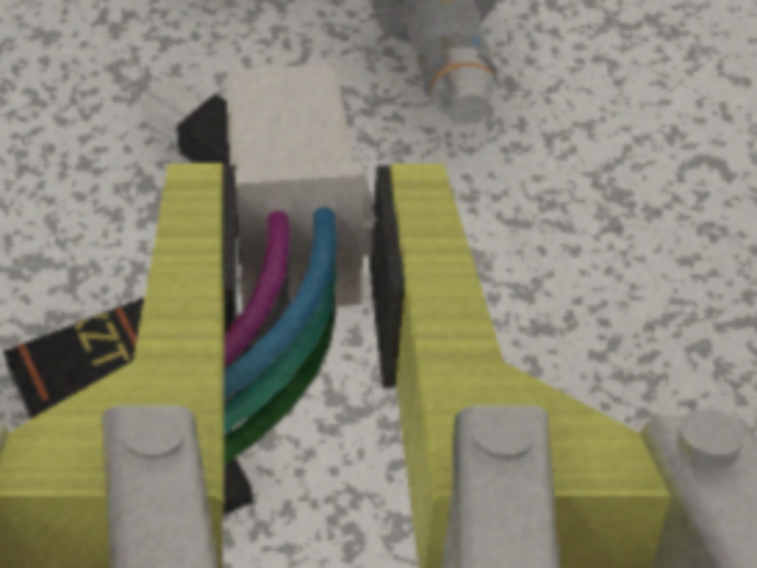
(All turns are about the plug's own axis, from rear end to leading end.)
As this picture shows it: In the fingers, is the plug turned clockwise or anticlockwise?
Anticlockwise
